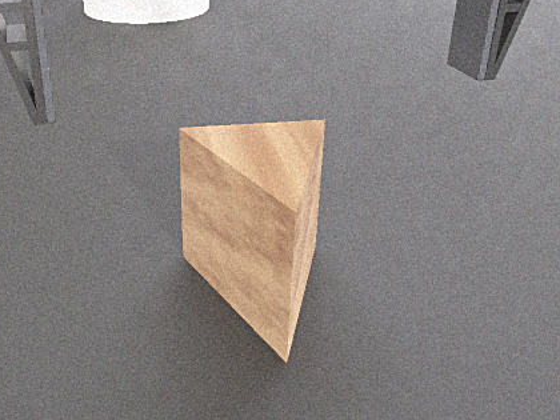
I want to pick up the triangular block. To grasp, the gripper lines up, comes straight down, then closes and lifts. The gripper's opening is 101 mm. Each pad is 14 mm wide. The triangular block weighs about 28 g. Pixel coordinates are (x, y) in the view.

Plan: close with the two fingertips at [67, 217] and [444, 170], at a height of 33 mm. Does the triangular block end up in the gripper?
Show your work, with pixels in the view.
Way in: clear.
The fingers overlap it by 9 mm from their tips.
Width at the pads: 26 mm
Once gripped, the pads press on it about 20° from head-on.
Weight: about 28 g
Center of mass: [262, 219], 7 mm horizontally from the middle of where it's gripped
The pads can hold that.
Answer: Yes
